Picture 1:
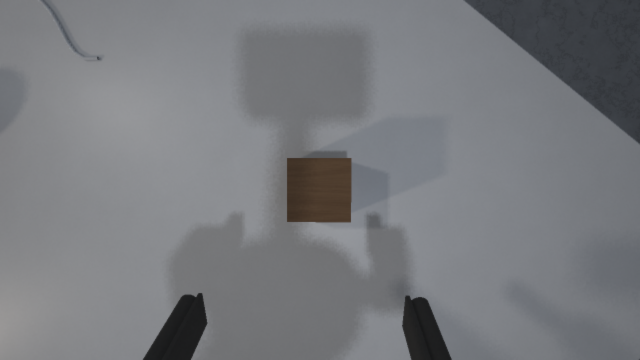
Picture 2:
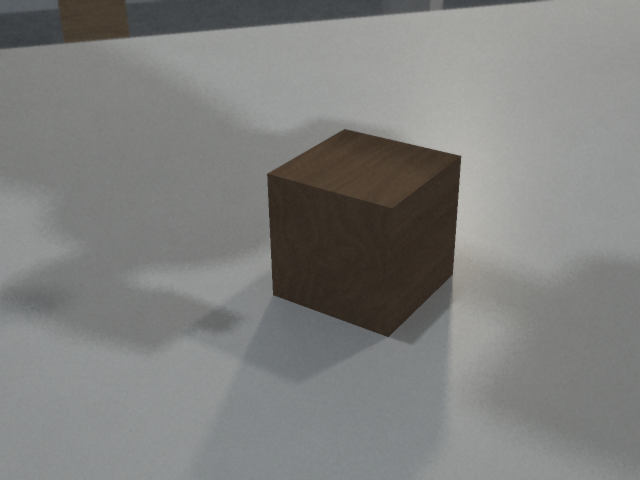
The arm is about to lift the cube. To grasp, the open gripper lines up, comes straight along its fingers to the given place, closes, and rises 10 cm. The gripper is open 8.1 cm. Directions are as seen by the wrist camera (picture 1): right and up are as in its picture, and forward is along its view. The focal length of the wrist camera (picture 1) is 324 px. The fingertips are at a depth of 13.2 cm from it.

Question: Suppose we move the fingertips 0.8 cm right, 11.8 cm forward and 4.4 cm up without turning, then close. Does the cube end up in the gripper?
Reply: Yes

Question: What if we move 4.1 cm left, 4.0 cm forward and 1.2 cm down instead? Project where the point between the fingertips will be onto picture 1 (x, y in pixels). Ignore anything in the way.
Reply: (230, 301)

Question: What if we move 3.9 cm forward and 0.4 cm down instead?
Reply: (307, 286)
